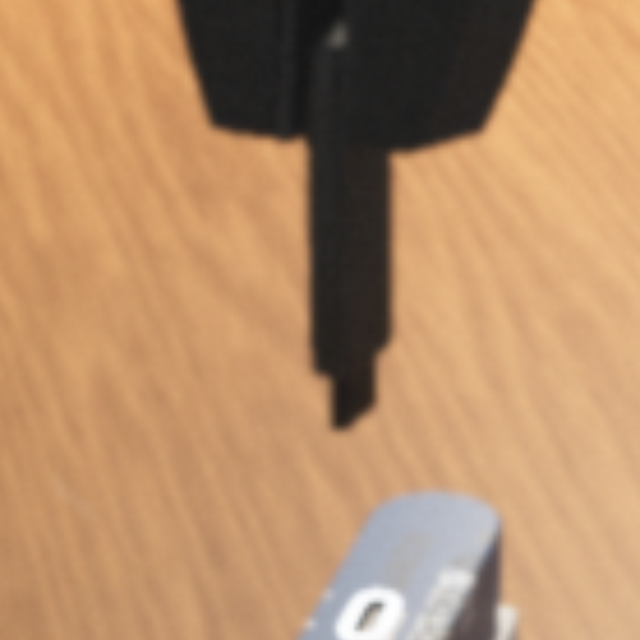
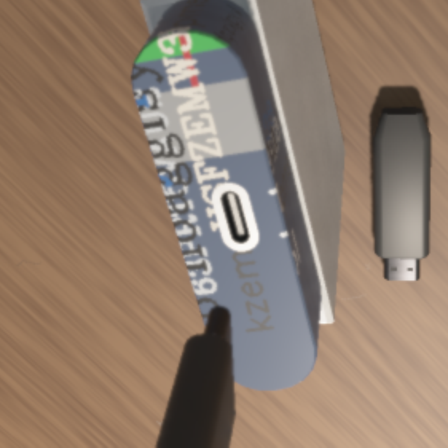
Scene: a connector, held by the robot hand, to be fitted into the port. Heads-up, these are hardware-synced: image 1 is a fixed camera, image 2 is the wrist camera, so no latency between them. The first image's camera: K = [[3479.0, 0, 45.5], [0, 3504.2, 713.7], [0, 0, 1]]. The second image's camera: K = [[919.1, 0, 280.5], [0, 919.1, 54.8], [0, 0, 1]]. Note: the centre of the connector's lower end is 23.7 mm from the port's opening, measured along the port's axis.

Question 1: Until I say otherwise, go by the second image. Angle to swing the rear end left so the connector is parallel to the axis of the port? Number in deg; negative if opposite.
0
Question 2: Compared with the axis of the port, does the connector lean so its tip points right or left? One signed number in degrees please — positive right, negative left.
0
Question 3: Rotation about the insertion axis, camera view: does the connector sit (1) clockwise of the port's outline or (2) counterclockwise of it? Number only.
1
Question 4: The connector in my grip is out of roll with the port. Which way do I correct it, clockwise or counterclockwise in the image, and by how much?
Counterclockwise, by 12°.
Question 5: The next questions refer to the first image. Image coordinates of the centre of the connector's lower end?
[353, 417]
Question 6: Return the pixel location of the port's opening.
[369, 616]
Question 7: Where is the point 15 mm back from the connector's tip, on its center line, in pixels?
[351, 286]
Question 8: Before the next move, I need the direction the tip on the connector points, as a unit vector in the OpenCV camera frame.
[0.06, 0.86, 0.51]
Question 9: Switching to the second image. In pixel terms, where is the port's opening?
[235, 217]
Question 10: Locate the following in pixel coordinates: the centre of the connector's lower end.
[221, 334]
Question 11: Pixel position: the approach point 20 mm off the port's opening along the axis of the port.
[211, 310]
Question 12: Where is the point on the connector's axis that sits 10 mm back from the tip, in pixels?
[206, 398]
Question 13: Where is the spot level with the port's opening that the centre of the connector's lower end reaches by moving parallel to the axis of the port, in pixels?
[248, 219]
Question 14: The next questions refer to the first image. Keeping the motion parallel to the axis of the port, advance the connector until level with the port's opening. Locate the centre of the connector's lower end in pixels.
[356, 612]
